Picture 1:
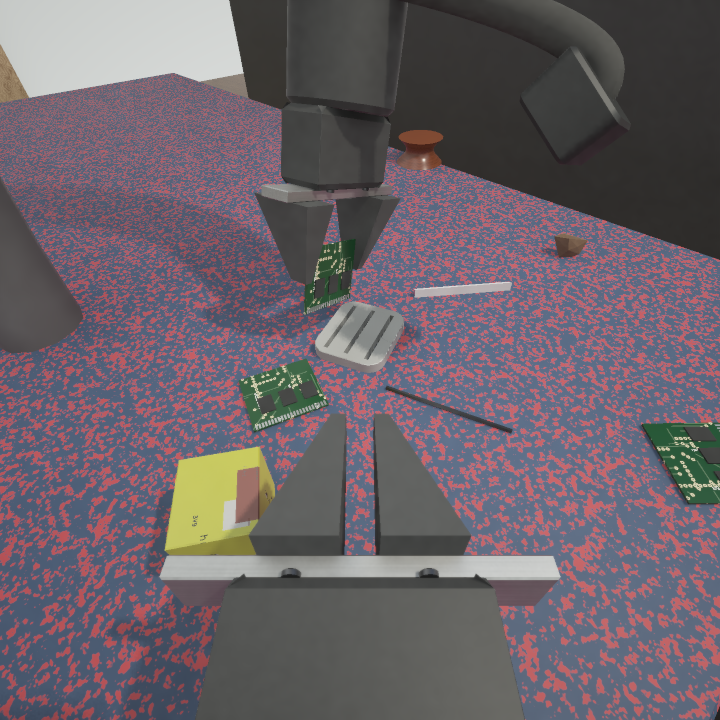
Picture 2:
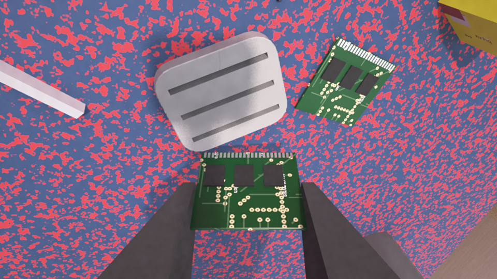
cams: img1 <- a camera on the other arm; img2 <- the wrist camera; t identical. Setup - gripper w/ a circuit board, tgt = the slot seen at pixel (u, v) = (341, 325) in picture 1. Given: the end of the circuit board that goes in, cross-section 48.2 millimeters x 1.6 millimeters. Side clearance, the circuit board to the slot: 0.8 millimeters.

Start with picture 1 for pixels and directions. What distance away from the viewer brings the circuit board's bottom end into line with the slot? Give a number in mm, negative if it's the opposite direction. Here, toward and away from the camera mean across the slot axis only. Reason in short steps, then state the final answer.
Picture 1: leading end at x=328, y=305, slot at x=341, y=325
Picture 2: leading end at x=248, y=153, slot at x=236, y=122
Let g be the gap along the axis, d the offset away from picture 1's camera, and s the offset to the right in picture 1
s ≈ -8.1 mm
In picture 1 it looks 14.8 mm out along the axis: 0.76 g + 0.65 d + 0.01 s = 14.8
In picture 2 it looks -1.1 mm across the axis (right is positive): -0.9 d - 0.43 s = -1.1
Solving: g = 15.2 mm, d = 5.1 mm
So: -5.1
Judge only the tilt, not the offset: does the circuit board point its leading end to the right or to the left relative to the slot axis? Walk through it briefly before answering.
Leading end at x=328, y=305
30 mm back along its center line: x=331, y=265
If it were straight, that would be at x=324, y=270
The difference has a component of 7.3 px to the right
At about 1.48 px/mm, that's 7.3 / 1.48 = 4.9 mm
Its tail end leans asin(4.9 / 30) = 9° that way, so its leading end points to the left
So: Left
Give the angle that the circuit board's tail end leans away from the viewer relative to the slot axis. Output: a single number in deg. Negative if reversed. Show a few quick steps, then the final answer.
If it were straight, the circuit board would be seen about 52° from end-on
It's seen about 67° from end-on
Its tail end leans 67 - 52 = 15° away from the viewer, so its leading end points toward the viewer
So: 15
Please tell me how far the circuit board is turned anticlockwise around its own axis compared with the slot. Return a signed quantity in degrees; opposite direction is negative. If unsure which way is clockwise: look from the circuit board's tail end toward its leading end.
-14
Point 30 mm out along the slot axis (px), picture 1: x=338, y=292
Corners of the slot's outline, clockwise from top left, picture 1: x=353, y=305, x=356, y=306, x=327, y=347, x=323, y=346
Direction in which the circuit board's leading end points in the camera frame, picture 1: [-0.11, 0.86, 0.50]
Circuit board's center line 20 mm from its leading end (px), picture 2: x=248, y=182
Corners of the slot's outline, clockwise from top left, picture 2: x=191, y=138, x=278, y=103, x=279, y=108, x=193, y=142
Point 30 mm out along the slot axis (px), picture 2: x=253, y=158
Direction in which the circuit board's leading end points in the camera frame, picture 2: [0.00, -0.67, 0.75]
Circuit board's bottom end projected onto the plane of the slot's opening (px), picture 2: x=240, y=136
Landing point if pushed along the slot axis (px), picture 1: x=329, y=322
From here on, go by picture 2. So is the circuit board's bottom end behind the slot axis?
Yes
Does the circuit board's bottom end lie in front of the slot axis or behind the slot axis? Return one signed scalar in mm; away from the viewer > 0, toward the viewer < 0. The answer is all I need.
9.5
